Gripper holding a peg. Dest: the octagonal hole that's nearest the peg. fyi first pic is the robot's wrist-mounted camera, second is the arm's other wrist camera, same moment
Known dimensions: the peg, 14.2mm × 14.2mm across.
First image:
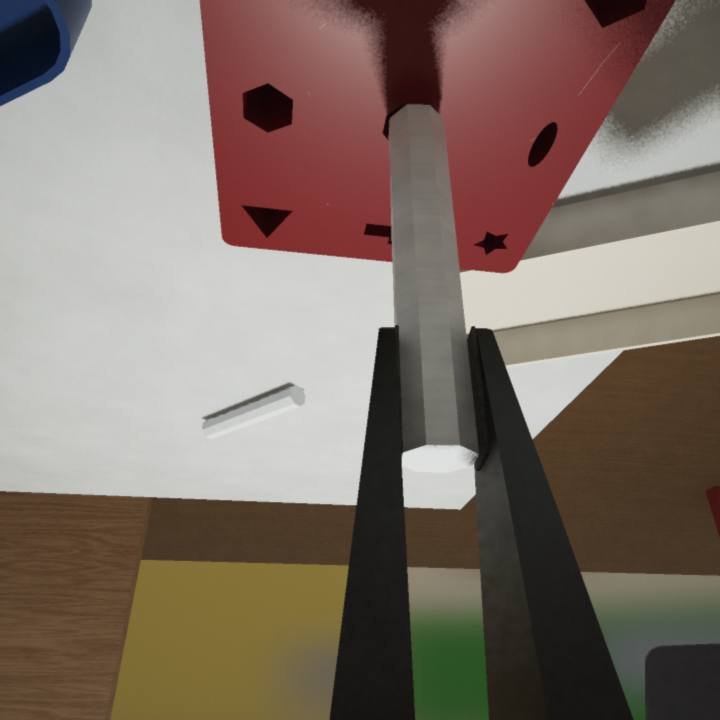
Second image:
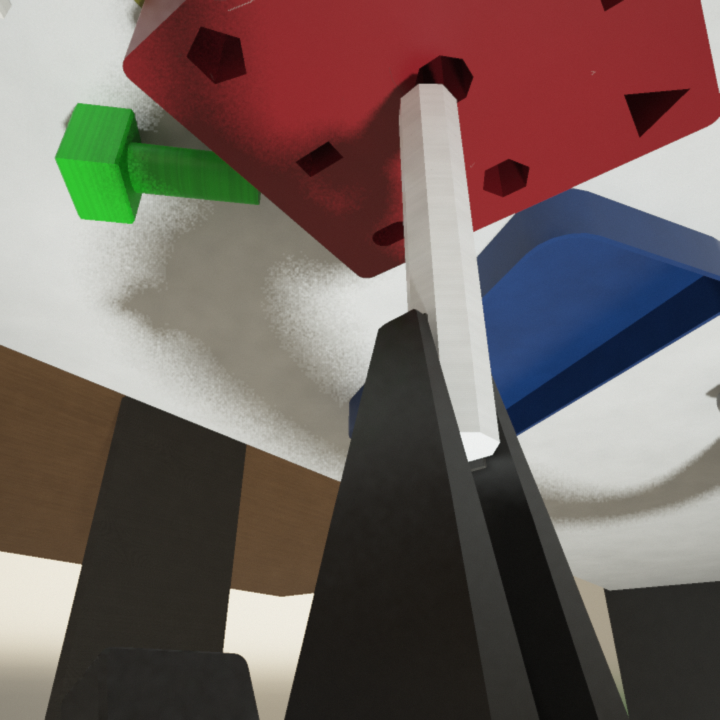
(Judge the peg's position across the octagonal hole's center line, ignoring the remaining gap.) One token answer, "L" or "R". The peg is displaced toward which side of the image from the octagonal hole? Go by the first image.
R
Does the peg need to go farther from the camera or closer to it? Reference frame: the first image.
Farther from the camera, by 5 mm.
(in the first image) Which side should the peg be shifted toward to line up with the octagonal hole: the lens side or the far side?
the far side
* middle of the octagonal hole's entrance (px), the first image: (409, 127)
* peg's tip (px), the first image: (415, 128)
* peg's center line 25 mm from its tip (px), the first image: (420, 195)
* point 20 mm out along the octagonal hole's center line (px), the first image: (412, 177)
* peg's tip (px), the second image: (427, 109)
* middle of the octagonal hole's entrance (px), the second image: (443, 83)
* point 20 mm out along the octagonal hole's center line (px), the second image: (448, 134)
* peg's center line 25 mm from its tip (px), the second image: (432, 177)
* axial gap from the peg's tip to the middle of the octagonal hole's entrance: 7 mm
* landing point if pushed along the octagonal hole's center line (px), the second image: (425, 93)
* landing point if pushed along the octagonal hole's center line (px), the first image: (414, 112)
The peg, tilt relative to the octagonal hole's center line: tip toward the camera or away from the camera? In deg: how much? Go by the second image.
0.0°
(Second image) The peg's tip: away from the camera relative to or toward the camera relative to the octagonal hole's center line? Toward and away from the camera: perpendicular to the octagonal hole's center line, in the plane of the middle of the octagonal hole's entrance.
away
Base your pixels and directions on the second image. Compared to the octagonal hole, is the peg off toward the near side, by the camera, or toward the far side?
Toward the far side, 2 mm.
